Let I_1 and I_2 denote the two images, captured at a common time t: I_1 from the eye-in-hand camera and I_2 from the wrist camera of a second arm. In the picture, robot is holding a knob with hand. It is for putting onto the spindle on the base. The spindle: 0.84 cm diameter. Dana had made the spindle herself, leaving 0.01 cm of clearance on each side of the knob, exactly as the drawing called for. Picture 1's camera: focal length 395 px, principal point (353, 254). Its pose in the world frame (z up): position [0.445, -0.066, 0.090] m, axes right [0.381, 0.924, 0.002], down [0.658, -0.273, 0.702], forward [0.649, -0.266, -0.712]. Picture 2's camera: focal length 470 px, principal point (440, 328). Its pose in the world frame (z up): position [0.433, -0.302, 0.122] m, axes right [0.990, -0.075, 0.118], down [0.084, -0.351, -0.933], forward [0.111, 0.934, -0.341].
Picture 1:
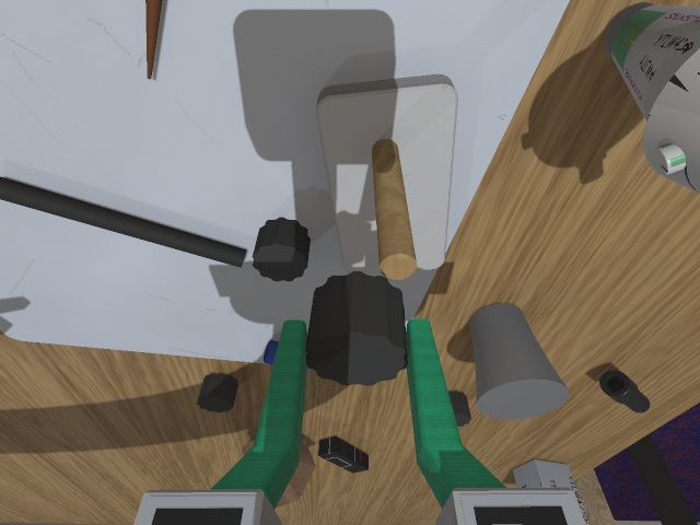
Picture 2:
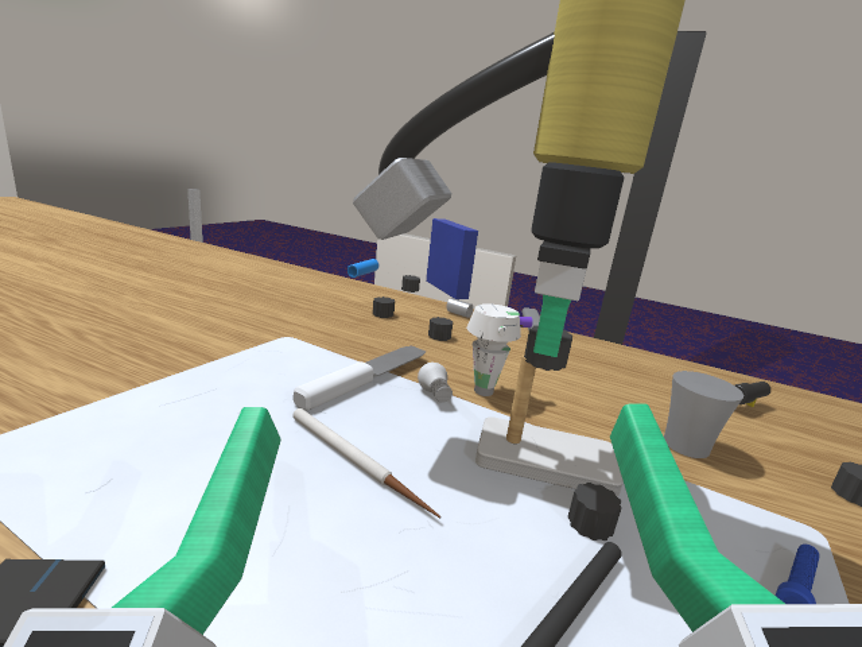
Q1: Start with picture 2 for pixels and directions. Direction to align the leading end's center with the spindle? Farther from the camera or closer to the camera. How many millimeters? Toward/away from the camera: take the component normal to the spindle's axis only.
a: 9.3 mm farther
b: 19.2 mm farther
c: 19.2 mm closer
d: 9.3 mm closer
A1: a

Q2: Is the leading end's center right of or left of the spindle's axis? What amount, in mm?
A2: right, 7.9 mm

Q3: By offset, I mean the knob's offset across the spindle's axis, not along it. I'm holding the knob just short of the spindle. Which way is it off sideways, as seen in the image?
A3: Right.

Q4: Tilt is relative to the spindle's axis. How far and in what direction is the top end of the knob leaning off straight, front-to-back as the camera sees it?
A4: 2° toward the camera

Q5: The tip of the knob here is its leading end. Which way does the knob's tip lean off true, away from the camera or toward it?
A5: Away

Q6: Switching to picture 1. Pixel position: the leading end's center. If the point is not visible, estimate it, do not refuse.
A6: (358, 302)

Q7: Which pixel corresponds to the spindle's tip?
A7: (398, 269)

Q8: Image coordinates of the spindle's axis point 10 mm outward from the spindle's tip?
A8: (402, 305)

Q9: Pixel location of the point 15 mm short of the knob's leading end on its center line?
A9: (355, 360)

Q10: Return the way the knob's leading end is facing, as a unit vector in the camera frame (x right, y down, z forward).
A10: [0.04, -0.70, 0.71]

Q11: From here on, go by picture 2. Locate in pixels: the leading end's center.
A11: (545, 361)

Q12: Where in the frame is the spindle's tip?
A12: (530, 355)

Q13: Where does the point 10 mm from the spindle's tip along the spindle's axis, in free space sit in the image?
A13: (533, 338)

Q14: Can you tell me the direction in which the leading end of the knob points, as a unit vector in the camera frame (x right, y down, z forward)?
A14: [-0.11, 0.92, 0.38]

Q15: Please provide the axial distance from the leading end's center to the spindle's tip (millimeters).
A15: 2.6 mm

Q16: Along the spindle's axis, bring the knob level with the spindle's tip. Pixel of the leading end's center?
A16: (544, 365)

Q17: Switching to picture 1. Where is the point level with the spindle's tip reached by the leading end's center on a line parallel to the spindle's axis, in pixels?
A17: (358, 294)
